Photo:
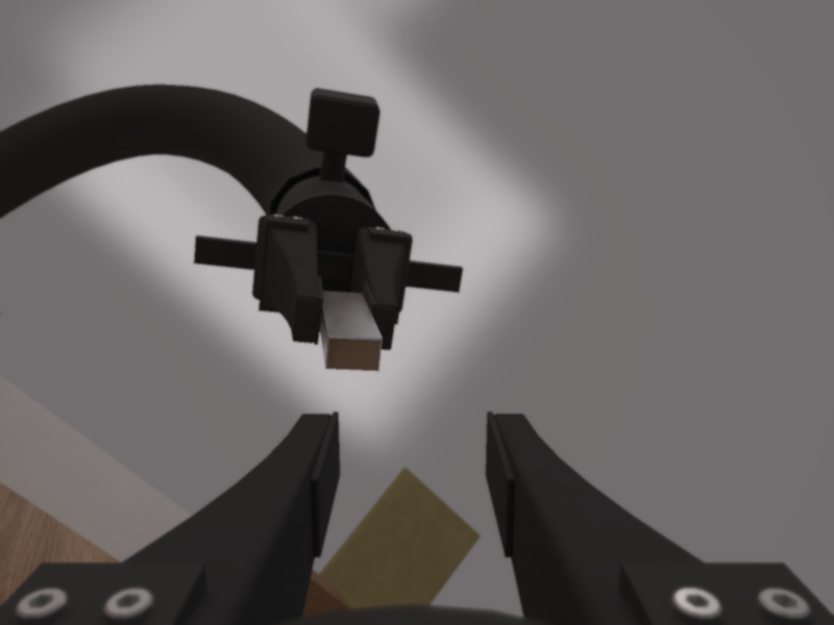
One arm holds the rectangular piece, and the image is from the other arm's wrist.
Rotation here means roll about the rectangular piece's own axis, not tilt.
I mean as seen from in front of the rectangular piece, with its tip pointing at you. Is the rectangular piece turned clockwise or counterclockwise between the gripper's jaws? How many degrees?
Counterclockwise, 2°
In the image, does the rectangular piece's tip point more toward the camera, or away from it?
Toward
